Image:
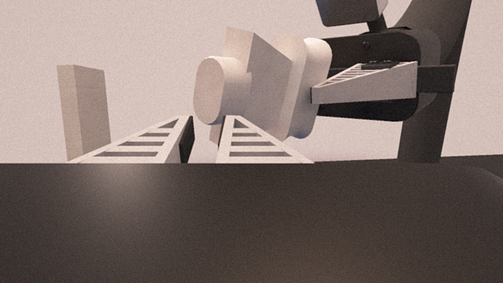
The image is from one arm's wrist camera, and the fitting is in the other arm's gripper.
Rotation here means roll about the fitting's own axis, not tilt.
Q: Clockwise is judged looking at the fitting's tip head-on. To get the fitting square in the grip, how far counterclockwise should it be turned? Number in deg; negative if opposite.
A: 14.4
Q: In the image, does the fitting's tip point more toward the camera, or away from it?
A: Toward
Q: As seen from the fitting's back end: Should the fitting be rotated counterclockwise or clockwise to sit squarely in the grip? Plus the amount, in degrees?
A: Clockwise, 14.4°
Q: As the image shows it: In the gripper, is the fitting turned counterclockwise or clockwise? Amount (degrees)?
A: Clockwise, 14.4°
